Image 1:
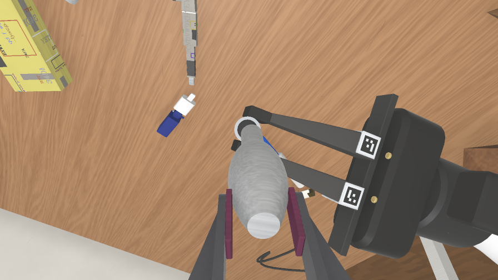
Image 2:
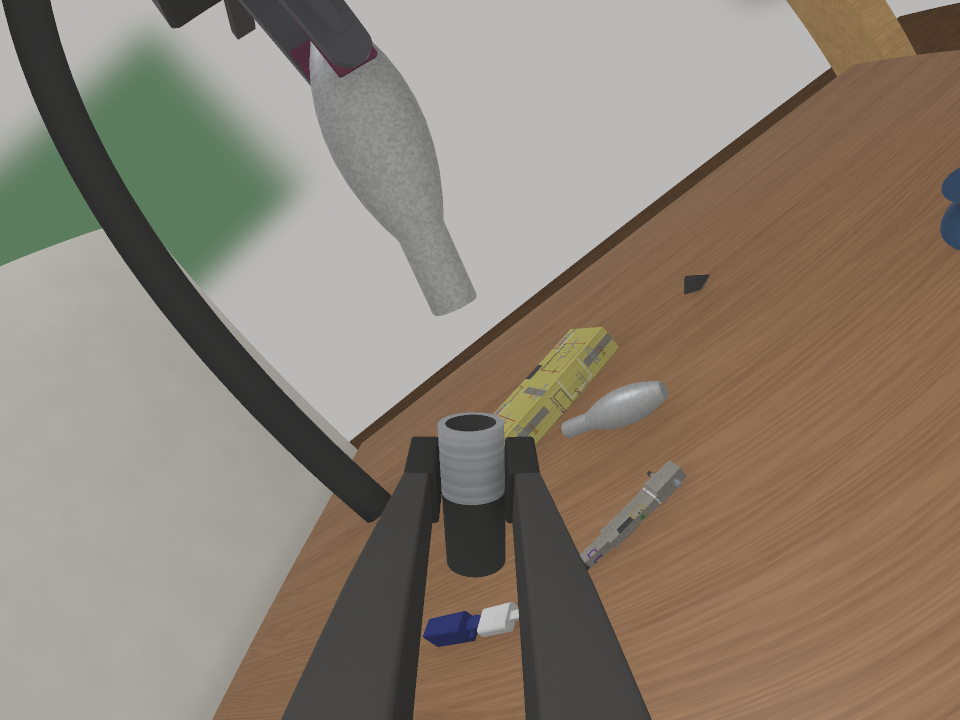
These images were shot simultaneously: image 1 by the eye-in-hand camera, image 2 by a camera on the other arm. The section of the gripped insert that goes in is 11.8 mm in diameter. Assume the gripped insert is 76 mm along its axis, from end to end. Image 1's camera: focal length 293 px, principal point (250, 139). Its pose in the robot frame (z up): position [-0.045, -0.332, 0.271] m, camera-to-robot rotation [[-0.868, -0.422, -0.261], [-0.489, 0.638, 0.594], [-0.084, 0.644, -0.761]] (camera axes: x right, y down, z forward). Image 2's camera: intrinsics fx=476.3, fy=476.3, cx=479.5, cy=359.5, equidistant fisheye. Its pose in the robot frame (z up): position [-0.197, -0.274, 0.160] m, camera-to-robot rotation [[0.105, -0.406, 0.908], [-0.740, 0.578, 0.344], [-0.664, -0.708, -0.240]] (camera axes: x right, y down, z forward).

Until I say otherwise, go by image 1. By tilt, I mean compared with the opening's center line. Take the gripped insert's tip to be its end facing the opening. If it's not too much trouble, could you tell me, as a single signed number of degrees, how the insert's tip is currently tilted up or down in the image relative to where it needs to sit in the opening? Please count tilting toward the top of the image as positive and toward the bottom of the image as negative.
+23.0°

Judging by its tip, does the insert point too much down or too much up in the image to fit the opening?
up

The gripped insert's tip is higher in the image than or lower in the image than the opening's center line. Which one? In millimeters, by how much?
Lower, 3.1 mm

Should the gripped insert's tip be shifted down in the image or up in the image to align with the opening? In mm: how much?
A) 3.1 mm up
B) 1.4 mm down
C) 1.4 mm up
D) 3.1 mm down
A

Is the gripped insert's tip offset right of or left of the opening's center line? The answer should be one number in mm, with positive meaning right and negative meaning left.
0.9
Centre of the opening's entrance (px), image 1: (247, 129)
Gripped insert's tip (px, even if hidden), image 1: (251, 134)
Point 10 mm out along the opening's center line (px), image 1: (248, 129)
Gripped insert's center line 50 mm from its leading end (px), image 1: (257, 182)
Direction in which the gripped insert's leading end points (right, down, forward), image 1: [-0.05, -0.40, 0.92]
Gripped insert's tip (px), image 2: (455, 305)
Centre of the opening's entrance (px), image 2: (470, 422)
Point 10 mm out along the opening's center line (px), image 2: (469, 385)
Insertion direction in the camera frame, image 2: [0.03, 0.98, 0.20]
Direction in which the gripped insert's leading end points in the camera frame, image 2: [0.40, 0.86, 0.31]
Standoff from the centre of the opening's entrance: 30.7 mm
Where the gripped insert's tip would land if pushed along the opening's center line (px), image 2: (460, 425)
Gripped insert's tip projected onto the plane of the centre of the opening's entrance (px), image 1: (248, 134)
